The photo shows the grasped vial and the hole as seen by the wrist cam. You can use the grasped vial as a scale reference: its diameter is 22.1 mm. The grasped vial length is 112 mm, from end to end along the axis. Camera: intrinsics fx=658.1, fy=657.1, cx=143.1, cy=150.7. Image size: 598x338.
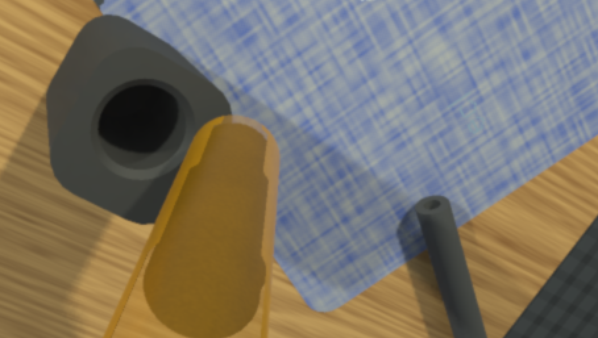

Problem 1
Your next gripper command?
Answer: Swing the grasped vial's tail end 21 degrees right, pivoting on its tip. Move the grasped vial 21.3 mm left and 5.2 mm up in the image. Then push it straight in.
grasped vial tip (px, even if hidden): (234, 156)
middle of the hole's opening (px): (143, 130)
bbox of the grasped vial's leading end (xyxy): [194, 118, 275, 193]
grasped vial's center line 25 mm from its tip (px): (224, 197)
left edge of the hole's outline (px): (98, 132)
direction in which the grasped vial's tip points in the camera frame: [0.21, -0.33, 0.92]
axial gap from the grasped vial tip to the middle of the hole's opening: 8.5 mm
